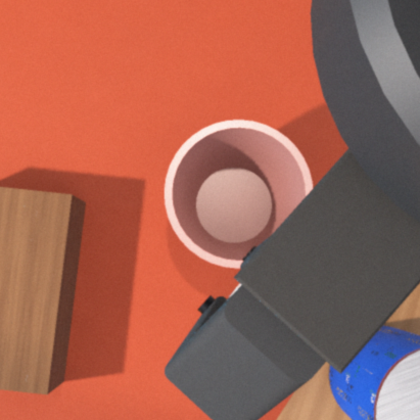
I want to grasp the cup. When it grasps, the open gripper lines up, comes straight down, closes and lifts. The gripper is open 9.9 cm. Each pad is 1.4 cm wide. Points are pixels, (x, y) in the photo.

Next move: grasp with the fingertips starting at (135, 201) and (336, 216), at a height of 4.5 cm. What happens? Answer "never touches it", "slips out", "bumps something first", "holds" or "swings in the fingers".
holds
